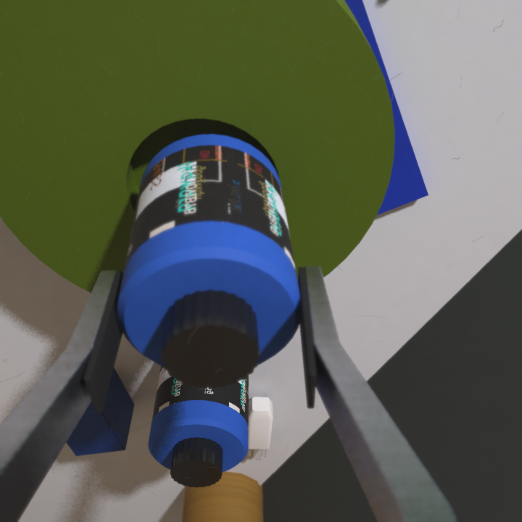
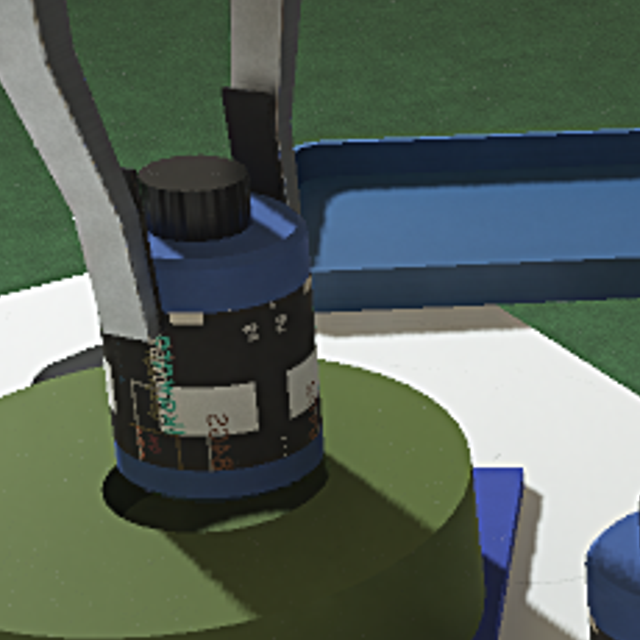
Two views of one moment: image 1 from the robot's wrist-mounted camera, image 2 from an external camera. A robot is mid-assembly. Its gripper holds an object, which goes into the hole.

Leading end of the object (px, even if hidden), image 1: (211, 195)
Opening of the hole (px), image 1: (203, 190)
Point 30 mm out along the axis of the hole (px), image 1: (197, 241)
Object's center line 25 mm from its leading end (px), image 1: (211, 239)
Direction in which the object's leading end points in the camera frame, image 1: [-0.07, -0.65, 0.76]
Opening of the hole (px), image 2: (217, 477)
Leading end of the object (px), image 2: (222, 460)
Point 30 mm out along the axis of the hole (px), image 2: (198, 365)
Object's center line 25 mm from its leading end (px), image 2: (212, 365)
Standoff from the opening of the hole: 3.3 mm
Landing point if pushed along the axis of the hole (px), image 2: (224, 472)
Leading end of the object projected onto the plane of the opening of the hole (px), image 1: (212, 190)
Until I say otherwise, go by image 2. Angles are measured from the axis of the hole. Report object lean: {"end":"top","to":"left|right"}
{"end":"top","to":"right"}
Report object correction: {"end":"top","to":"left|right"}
{"end":"top","to":"left"}
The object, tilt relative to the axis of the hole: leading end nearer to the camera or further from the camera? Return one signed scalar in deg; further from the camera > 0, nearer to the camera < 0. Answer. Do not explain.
-1
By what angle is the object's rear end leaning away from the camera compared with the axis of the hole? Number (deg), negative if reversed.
+1
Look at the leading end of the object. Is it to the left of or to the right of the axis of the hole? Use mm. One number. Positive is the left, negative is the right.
-1.8
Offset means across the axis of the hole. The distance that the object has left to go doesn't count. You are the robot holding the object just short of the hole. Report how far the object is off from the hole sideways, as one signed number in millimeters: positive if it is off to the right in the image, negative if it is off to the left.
+1.8 mm
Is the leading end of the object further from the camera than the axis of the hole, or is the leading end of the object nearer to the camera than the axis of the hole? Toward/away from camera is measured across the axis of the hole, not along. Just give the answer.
Further
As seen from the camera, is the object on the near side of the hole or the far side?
far
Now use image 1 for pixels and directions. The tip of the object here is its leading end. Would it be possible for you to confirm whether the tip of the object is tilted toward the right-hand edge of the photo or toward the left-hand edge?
It is tilted toward the left-hand edge.
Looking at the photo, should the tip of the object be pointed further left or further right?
It should be pointed further right.
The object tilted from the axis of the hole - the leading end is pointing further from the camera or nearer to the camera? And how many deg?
1° nearer
